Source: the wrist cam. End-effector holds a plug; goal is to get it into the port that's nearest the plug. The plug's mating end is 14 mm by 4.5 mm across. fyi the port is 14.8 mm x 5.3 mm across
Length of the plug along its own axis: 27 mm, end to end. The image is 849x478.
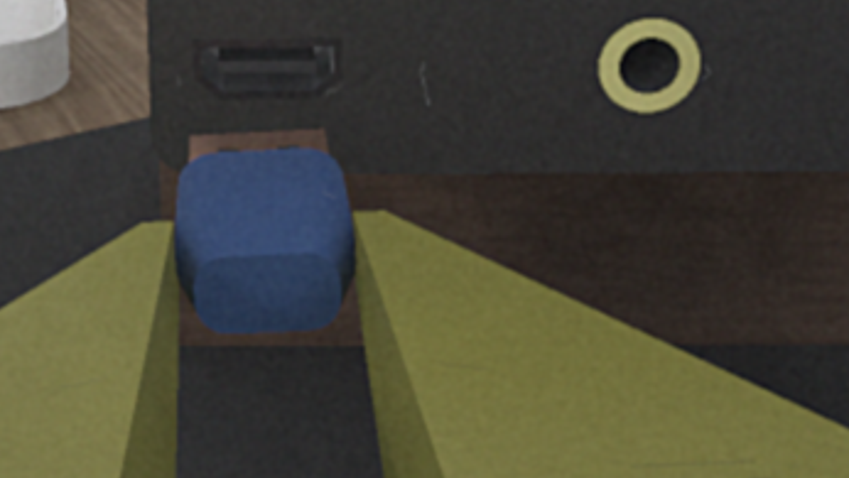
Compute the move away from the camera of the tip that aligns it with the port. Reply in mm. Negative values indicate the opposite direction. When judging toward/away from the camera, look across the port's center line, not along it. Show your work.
Tip at [258, 151], port at [267, 69]
Gap along the axis ≈ 10.9 mm
Pushed straight in, it lands at [255, 107]
Its miss has a component of 37.5 px away from the camera
Scale that way ≈ 8.18 px/mm
Offset = 37.5 / 8.18 = 4.6 mm
Answer: -4.6
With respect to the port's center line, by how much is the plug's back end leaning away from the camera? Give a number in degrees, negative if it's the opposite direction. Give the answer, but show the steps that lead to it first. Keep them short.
Tip at [258, 151]
20 mm back along its center line: [264, 252]
If it were straight, that would be at [264, 252]
The difference has a component of 0.0 px away from the camera
At about 10.01 px/mm, that's 0.0 / 10.01 = 0.0 mm
Its back end leans asin(0.0 / 20) = 0° that way
Answer: 0
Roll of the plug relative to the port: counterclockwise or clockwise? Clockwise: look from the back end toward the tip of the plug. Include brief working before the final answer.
Across its tip, its midline runs from [192, 154] to [324, 147]
Matched to the port, that would run from [192, 151] to [325, 150]
So it's rolled about 3° counterclockwise
Answer: Counterclockwise
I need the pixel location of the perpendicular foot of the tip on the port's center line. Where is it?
[271, 109]
